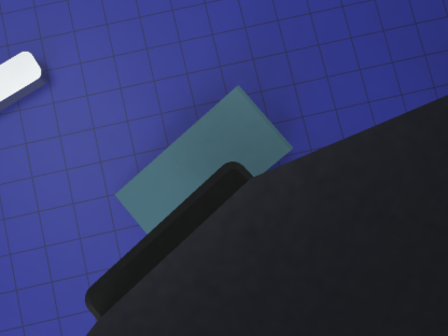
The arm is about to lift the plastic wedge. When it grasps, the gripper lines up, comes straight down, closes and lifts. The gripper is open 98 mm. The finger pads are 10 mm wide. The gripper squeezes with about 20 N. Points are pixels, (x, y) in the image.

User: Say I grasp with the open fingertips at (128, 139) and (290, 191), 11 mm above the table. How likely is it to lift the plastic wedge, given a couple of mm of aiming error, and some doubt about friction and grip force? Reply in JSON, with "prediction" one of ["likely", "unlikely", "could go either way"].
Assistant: {"prediction": "could go either way"}
